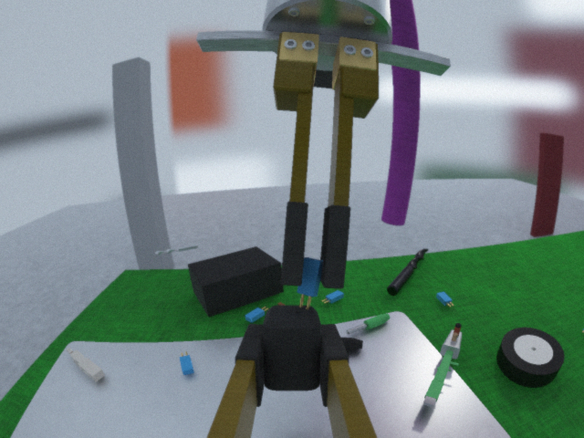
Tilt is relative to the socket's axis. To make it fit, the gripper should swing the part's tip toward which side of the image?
Right
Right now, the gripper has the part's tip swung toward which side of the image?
Left
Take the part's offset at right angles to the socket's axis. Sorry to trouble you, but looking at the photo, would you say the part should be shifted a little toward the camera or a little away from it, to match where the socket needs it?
toward
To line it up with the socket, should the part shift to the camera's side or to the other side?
the camera's side
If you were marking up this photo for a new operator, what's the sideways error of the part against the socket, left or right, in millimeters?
Right, 4.4 mm
